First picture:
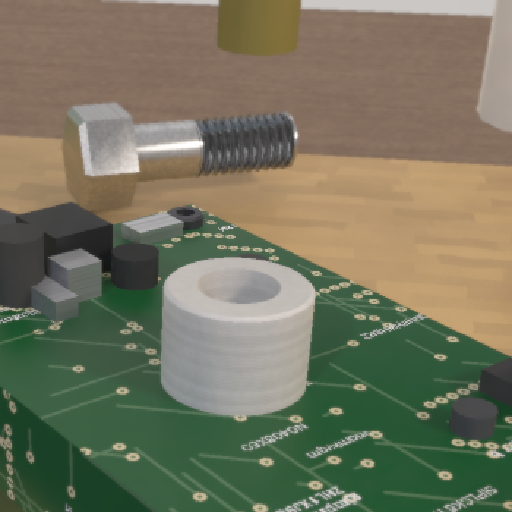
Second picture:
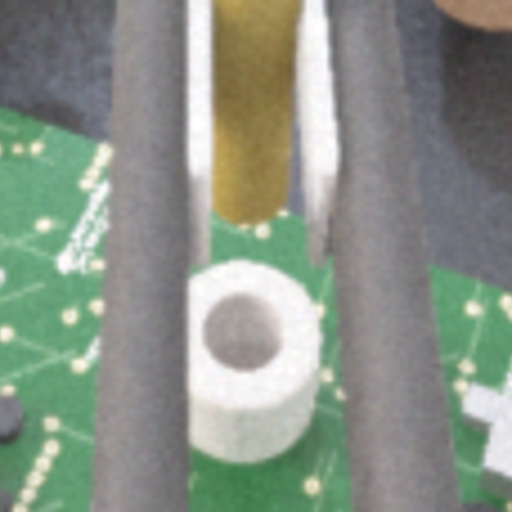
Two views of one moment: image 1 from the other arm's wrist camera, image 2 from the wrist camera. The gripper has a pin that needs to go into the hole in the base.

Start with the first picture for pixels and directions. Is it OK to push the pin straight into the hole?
Yes. It's lined up and straight, so push it straight in.
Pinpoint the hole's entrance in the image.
(239, 285)
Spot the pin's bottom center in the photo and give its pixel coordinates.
(256, 45)
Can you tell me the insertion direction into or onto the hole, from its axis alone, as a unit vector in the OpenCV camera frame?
[0.00, 0.86, 0.50]
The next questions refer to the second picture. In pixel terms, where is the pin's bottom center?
(247, 189)
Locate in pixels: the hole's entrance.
(243, 331)
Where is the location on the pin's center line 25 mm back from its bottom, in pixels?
(253, 16)
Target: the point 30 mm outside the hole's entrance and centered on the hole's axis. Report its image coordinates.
(249, 158)
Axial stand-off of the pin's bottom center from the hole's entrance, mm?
25.3 mm
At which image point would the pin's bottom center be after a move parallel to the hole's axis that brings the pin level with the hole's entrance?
(242, 332)
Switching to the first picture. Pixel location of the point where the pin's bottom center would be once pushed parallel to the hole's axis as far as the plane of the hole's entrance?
(240, 285)
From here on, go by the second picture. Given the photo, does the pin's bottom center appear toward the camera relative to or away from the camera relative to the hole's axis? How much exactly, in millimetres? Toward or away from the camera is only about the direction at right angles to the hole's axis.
Toward, 0.1 mm
